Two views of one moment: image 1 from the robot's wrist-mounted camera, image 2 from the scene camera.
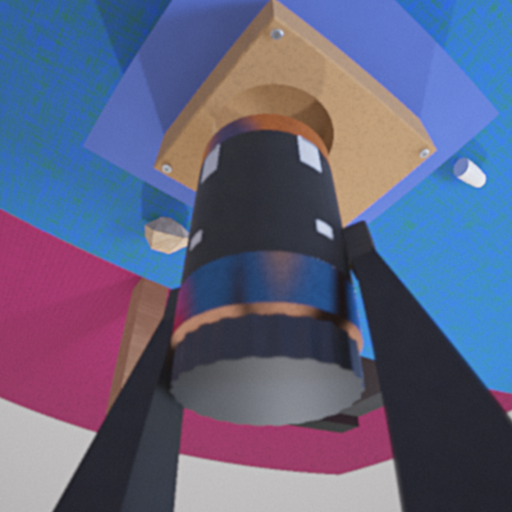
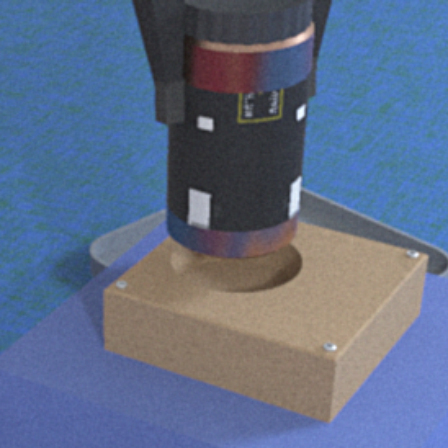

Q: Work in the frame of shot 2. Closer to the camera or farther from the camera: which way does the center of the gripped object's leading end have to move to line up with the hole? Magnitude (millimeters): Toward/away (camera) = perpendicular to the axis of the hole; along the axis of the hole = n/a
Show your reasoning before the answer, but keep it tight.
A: Shot 2: leading end at (231, 229), hole at (236, 259)
Shot 1: leading end at (265, 166), hole at (273, 139)
Let g be the gap along the axis, d the offset away from shot 2's camera, and s the offset to the right in shot 2
s ≈ -3.0 mm
In shot 2 it looks 12.6 mm out along the axis: 0.87 g + 0.49 d = 12.6
In shot 1 it looks 11.8 mm out along the axis: 0.56 g - 0.8 d + 0.22 s = 11.8
Solving: g = 16.7 mm, d = -3.9 mm
=> farther, 3.9 mm
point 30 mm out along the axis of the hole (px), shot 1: (274, 179)
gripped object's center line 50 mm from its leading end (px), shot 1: (266, 252)
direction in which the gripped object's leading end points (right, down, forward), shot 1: [0.01, -0.63, 0.78]
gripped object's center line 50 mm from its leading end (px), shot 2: (236, 121)
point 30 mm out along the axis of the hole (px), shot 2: (239, 197)
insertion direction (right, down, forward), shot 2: [0.04, 0.82, 0.57]
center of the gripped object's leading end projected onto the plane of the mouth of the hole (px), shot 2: (229, 263)
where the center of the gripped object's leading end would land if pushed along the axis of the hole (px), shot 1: (265, 144)
